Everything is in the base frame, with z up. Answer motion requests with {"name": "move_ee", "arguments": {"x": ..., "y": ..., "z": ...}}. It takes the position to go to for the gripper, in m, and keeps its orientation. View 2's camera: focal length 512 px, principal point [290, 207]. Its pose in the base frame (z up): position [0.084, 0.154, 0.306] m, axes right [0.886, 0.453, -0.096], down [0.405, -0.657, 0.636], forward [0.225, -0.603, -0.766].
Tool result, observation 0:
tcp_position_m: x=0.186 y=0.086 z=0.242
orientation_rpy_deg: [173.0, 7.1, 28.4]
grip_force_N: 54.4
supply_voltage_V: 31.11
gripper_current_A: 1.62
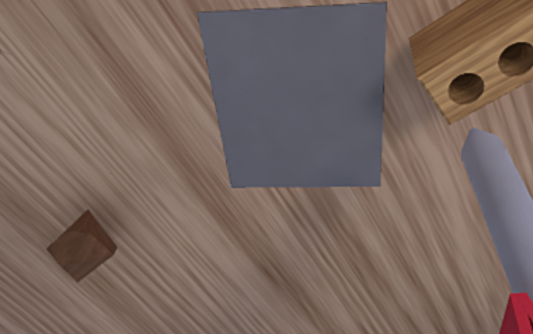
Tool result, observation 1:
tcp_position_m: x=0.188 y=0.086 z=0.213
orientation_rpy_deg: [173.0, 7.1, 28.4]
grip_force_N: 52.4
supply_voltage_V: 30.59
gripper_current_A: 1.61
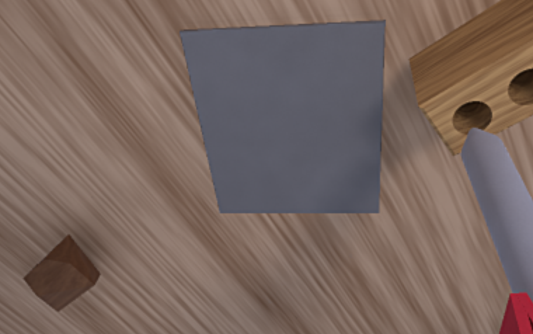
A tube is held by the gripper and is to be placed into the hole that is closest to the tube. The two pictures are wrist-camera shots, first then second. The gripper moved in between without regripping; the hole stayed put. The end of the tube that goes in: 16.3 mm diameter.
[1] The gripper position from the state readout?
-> x=0.188 y=0.086 z=0.213

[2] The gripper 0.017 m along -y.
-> {"name": "move_ee", "arguments": {"x": 0.188, "y": 0.069, "z": 0.213}}

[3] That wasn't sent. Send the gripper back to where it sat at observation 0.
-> {"name": "move_ee", "arguments": {"x": 0.186, "y": 0.086, "z": 0.242}}

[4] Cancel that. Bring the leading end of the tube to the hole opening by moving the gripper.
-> {"name": "move_ee", "arguments": {"x": 0.191, "y": 0.085, "z": 0.198}}
